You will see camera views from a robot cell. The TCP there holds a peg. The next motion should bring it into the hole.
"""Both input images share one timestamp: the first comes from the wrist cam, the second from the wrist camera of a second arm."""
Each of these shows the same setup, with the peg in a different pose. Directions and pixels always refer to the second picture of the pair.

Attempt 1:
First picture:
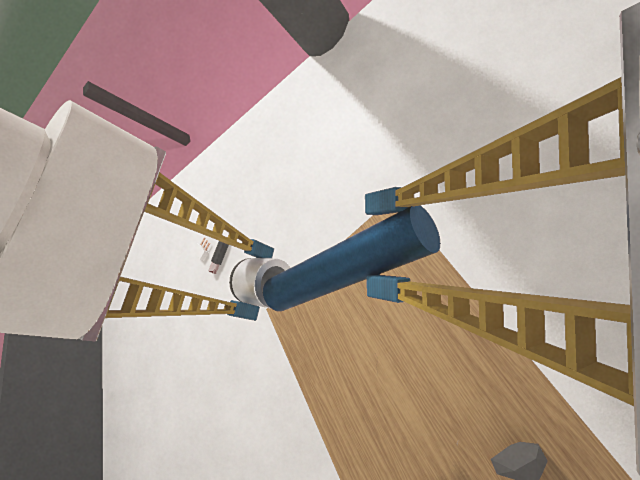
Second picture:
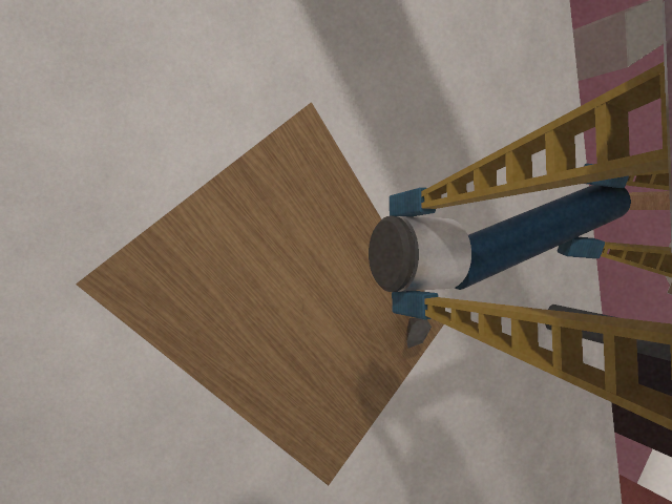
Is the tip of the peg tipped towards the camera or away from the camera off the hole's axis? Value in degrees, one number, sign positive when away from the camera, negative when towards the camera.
6
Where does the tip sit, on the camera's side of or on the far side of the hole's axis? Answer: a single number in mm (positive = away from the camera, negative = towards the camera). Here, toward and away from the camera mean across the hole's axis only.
1
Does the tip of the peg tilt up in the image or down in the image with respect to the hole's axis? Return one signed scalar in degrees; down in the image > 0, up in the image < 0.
19
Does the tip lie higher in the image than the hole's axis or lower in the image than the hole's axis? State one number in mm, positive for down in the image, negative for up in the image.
6
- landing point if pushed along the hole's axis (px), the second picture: [444, 267]
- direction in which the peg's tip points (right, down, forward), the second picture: [-0.90, 0.33, -0.28]

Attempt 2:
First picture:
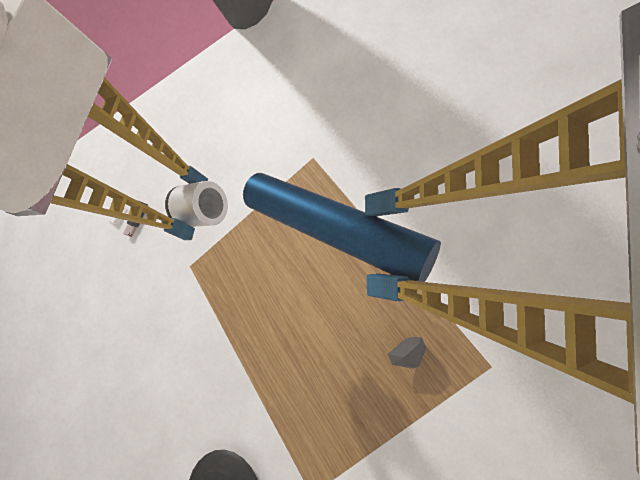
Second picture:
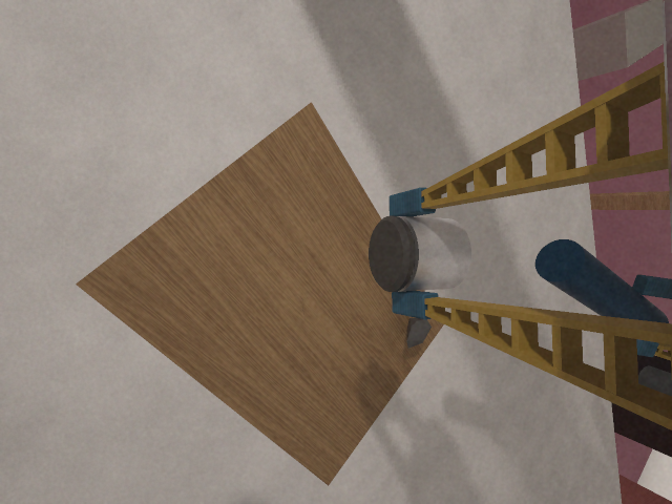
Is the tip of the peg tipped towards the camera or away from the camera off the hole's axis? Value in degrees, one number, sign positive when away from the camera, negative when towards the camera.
-8
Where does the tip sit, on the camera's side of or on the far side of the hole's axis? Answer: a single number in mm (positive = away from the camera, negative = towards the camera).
-14
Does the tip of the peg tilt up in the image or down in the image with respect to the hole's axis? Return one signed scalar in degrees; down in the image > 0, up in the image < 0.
-22
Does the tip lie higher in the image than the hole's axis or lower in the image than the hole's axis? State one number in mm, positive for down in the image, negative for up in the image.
4
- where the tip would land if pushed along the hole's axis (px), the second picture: [468, 261]
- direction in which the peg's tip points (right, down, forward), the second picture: [-0.81, -0.38, -0.45]

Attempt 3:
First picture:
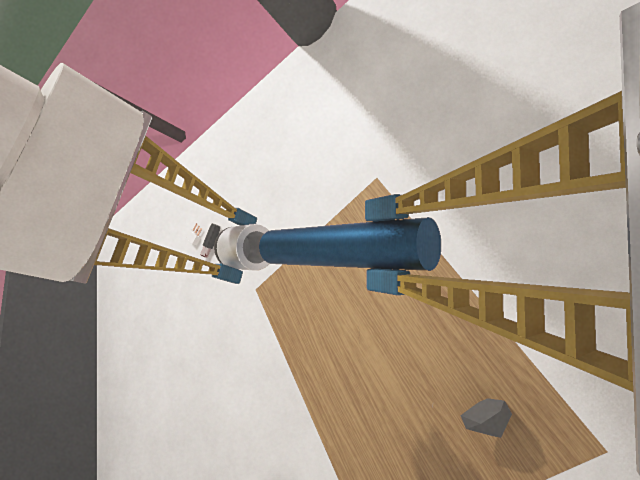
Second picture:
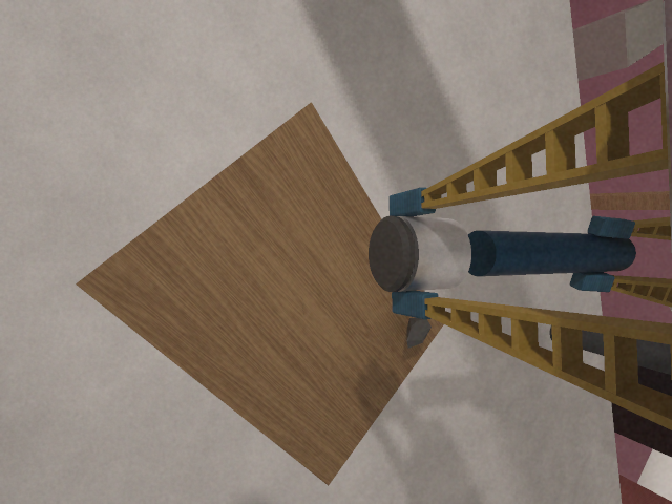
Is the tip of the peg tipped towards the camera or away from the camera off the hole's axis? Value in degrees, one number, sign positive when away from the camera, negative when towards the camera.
0
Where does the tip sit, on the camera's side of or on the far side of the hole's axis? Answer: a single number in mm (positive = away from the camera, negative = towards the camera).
0
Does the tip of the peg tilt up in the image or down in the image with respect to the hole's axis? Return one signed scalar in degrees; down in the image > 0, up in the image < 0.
0
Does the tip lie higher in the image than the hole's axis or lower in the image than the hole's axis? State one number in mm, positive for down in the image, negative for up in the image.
0
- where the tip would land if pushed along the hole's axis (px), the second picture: [445, 253]
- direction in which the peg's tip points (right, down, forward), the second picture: [-0.93, 0.00, -0.38]
